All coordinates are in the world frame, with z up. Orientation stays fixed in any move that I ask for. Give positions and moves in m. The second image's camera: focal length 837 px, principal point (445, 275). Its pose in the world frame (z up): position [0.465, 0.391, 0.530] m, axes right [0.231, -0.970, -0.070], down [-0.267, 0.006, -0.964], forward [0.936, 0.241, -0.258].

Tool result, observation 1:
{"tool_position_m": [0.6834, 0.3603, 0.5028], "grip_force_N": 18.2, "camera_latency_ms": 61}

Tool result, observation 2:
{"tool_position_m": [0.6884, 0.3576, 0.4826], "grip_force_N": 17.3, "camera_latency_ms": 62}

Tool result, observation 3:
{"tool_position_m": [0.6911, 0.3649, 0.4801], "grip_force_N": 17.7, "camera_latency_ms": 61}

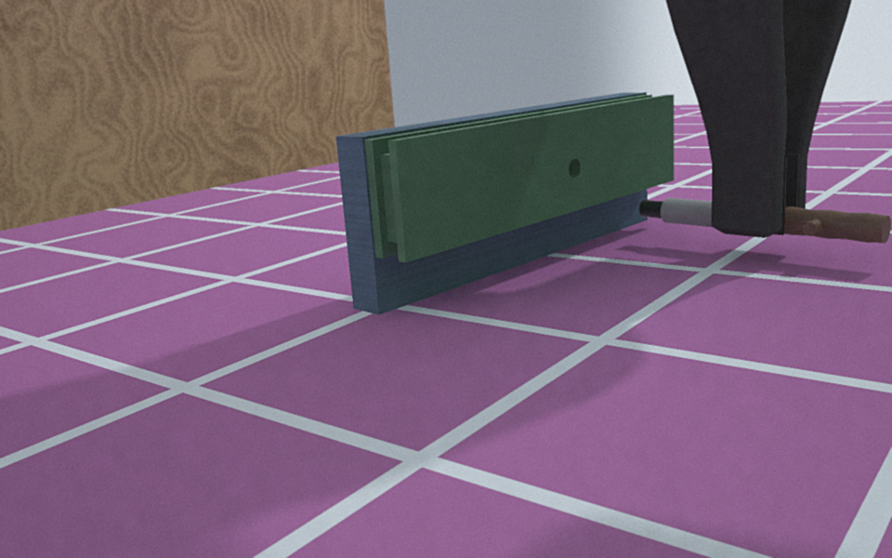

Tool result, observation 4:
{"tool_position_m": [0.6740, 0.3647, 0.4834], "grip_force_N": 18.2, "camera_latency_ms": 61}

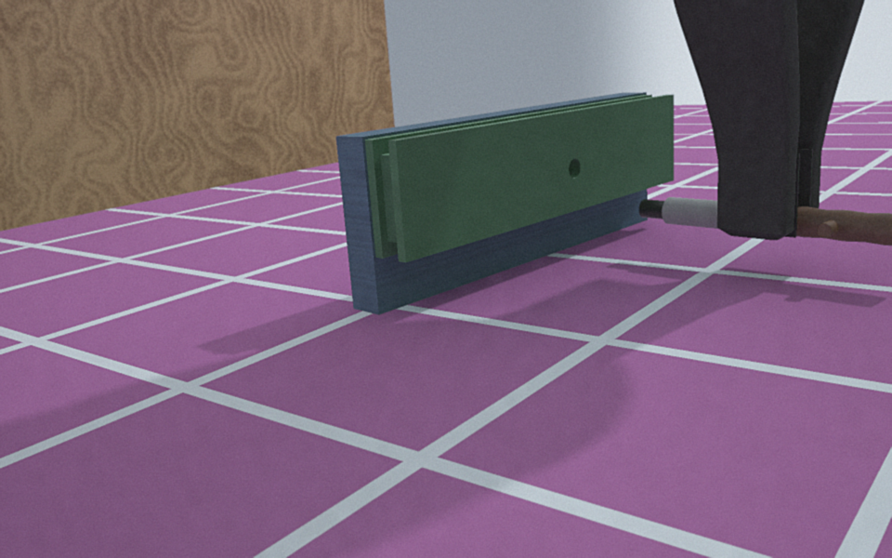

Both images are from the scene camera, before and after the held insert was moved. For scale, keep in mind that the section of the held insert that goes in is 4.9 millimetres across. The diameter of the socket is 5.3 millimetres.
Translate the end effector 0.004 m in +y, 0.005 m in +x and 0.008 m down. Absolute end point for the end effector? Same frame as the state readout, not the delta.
[0.6790, 0.3687, 0.4754]
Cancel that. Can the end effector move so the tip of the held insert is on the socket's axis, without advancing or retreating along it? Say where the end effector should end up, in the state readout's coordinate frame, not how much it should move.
[0.6647, 0.3703, 0.4950]
